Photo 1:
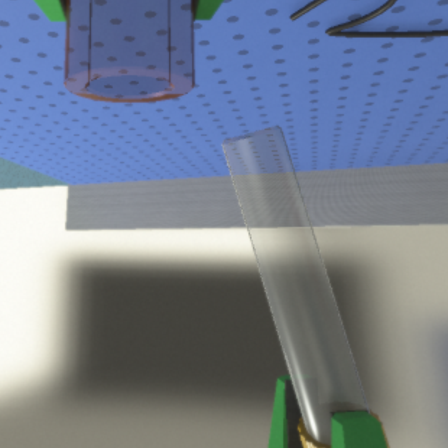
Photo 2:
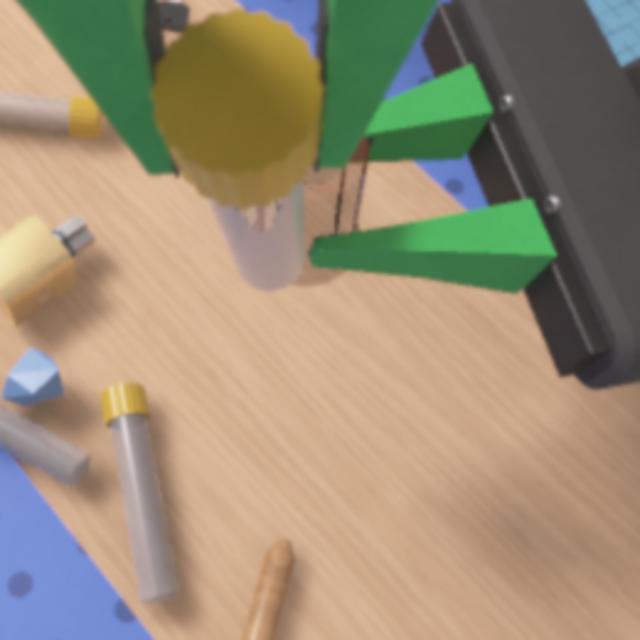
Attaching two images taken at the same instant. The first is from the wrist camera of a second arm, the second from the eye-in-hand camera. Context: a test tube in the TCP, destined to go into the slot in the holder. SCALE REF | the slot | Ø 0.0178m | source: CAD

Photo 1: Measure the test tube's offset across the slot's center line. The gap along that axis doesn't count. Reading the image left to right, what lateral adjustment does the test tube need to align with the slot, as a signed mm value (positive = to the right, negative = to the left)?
-27.4 mm
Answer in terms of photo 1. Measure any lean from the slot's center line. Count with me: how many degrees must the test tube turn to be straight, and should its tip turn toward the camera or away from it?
8 degrees, away from the camera.
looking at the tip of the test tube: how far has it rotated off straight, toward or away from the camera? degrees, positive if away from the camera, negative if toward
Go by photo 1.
-8°
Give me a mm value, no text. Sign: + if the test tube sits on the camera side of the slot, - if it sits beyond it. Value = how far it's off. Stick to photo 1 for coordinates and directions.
-20.7
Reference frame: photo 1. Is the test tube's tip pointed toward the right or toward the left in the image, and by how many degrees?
Toward the left, 15°
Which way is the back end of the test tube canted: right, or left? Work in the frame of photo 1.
It's canted right.
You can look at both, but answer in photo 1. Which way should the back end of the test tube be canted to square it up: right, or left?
It should be canted left.
